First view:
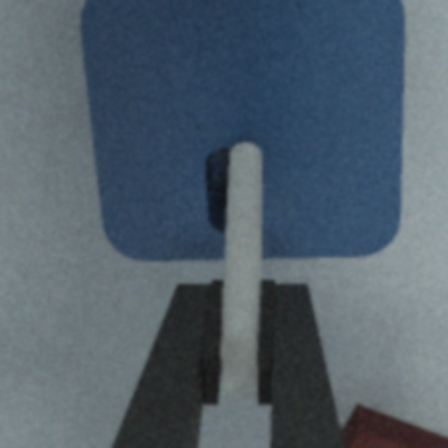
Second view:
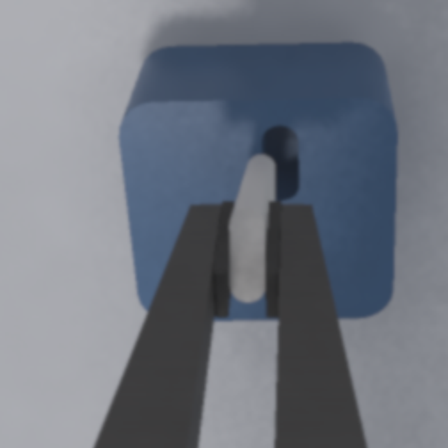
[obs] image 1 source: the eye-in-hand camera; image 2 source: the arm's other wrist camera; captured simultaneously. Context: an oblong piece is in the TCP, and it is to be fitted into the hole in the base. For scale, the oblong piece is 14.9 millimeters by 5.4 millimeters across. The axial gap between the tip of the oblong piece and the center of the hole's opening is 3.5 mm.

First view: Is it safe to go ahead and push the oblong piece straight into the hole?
No. Swing the oblong piece's tail end 3° left and 16° towards the camera, pivoting on its tip. Move the oblong piece 0.003 m left and 0.005 m away from the camera. Then slide it straight in.
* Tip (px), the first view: (246, 176)
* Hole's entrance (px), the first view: (226, 191)
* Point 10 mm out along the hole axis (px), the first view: (223, 215)
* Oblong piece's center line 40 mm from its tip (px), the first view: (241, 352)
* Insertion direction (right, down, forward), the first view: [0.00, -0.45, 0.89]
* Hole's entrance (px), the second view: (280, 163)
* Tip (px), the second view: (261, 192)
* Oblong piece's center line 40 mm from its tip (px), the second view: (248, 250)
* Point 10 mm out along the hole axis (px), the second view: (279, 188)
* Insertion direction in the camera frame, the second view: [0.00, -0.47, 0.88]
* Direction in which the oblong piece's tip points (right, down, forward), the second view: [0.01, -0.20, 0.98]
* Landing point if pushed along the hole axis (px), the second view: (261, 183)
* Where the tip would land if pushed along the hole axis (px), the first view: (247, 168)
